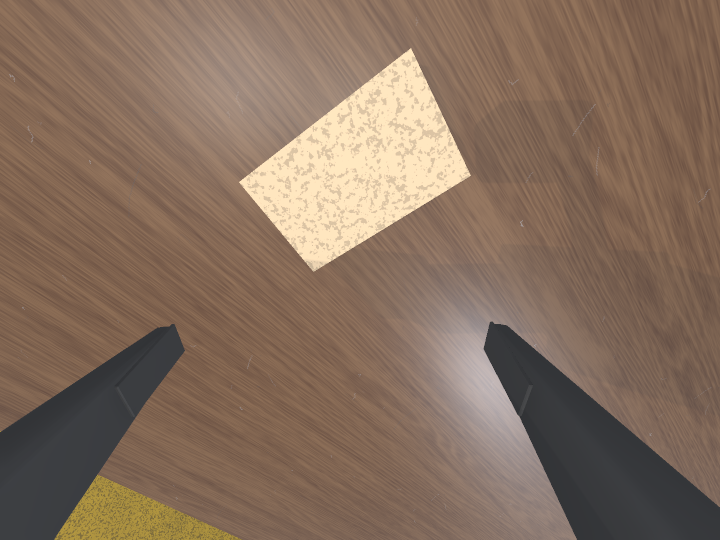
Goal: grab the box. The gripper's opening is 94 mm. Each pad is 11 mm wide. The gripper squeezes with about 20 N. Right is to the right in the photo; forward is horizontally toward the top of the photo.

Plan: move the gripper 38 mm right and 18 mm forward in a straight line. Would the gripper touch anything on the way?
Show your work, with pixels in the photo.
Path of the gripper's tip: [332, 336] to [467, 287]
Height above the table: 96 mm to 96 mm
Nothing is in the way.
Answer: No.
